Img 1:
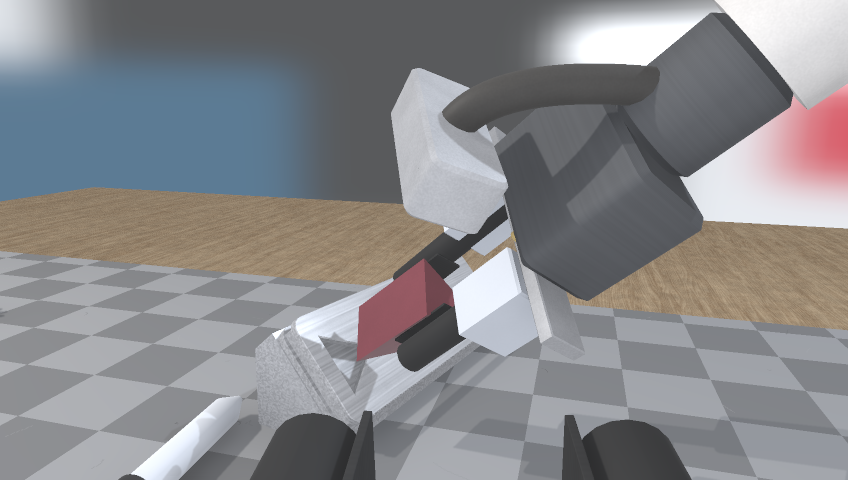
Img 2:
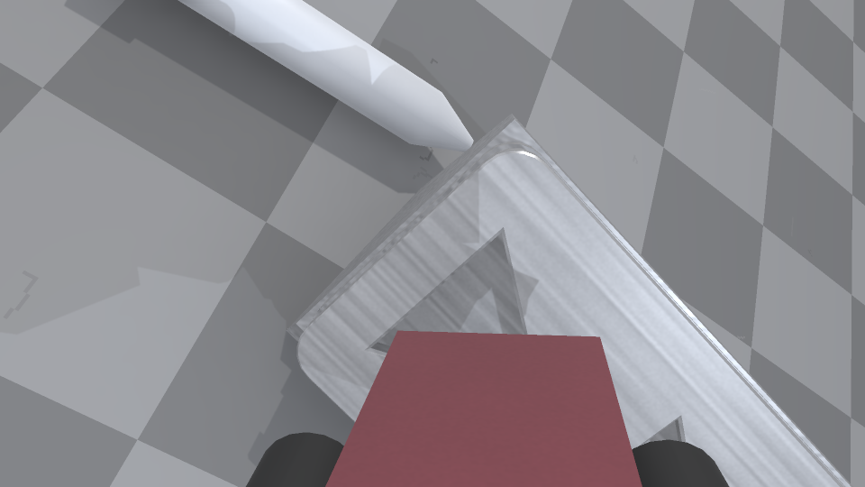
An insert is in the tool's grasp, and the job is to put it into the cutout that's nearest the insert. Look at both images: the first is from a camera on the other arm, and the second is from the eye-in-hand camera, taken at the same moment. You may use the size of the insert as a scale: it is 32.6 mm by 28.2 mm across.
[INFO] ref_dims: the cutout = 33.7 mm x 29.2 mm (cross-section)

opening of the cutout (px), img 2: (469, 329)
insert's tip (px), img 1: (372, 339)
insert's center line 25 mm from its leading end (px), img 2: (489, 478)
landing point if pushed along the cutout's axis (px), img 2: (495, 349)
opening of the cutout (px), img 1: (349, 358)
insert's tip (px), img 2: (496, 386)
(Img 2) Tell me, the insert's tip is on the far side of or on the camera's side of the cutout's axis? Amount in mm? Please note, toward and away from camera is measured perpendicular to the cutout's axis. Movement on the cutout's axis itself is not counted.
far side, 3.7 mm
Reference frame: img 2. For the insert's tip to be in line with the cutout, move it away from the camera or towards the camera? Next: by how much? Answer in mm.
towards, 3.7 mm
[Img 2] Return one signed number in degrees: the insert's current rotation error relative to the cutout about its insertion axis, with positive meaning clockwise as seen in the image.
42
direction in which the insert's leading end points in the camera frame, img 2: [0.14, -0.27, 0.95]
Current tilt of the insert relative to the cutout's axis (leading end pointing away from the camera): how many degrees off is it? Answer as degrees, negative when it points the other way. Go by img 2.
-1
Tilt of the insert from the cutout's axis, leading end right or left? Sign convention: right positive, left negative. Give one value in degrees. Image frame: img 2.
3
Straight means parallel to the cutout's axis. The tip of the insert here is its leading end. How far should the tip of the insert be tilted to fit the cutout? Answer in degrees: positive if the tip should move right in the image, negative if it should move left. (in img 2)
-3°
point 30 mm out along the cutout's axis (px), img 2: (463, 410)
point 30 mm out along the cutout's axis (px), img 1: (385, 330)
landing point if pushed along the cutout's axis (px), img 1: (355, 352)
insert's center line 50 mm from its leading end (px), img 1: (438, 294)
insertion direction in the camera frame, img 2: [0.09, -0.26, 0.96]
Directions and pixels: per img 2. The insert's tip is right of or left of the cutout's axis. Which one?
right
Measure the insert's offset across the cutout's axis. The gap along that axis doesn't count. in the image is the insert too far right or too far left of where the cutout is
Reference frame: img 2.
too far right
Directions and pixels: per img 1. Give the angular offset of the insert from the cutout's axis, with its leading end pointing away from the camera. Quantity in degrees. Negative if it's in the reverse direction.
2
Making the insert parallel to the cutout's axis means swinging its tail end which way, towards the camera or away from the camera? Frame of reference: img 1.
away
